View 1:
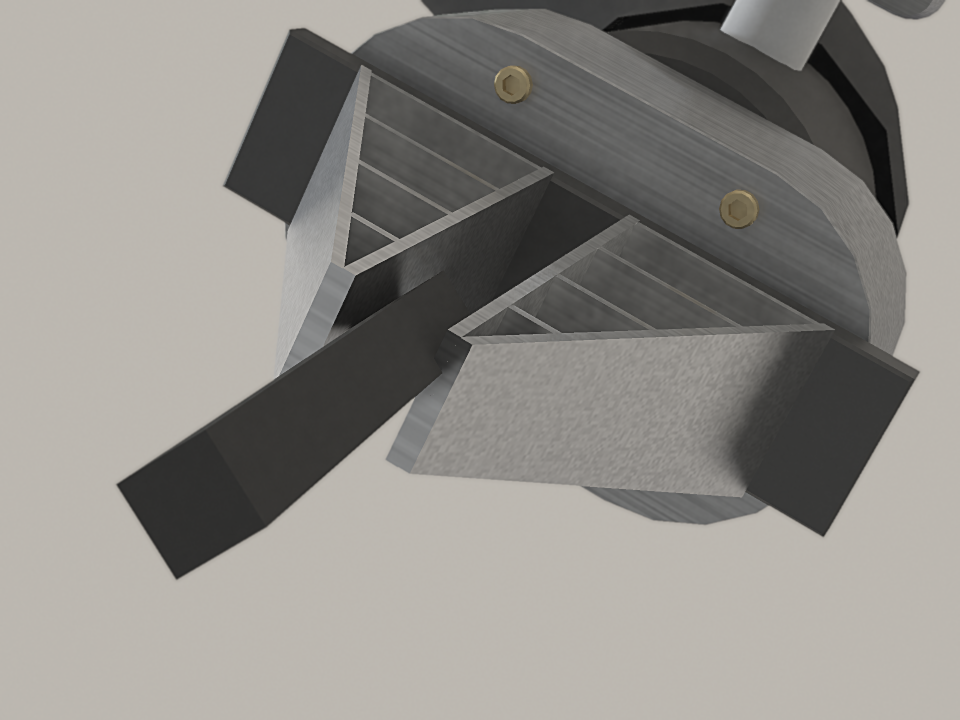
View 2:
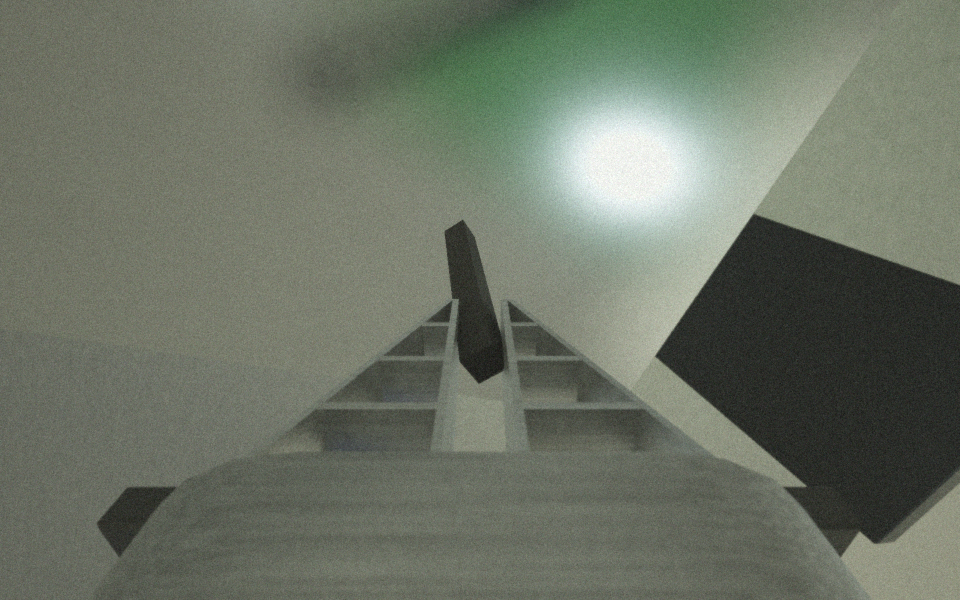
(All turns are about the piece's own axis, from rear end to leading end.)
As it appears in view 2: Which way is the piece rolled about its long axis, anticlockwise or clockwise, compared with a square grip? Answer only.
anticlockwise
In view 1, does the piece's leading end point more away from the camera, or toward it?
toward
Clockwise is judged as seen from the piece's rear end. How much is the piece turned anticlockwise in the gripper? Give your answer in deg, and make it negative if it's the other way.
+31
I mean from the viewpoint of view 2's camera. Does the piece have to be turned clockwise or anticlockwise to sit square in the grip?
clockwise
